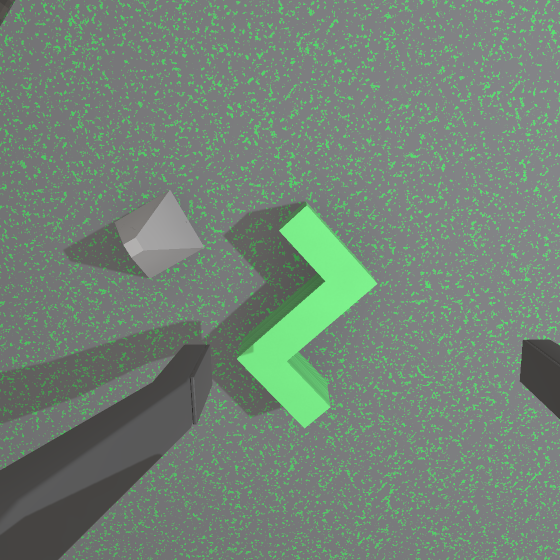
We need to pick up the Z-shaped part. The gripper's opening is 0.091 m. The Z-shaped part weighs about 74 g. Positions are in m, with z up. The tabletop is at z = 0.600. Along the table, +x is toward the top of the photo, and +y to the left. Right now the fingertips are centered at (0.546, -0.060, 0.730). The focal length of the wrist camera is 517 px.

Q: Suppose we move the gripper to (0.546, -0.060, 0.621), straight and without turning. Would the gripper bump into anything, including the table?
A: No.

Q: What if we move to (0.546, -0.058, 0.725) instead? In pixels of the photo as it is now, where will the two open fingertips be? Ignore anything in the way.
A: (209, 358) and (509, 354)

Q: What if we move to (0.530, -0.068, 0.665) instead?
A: (256, 344) and (471, 341)
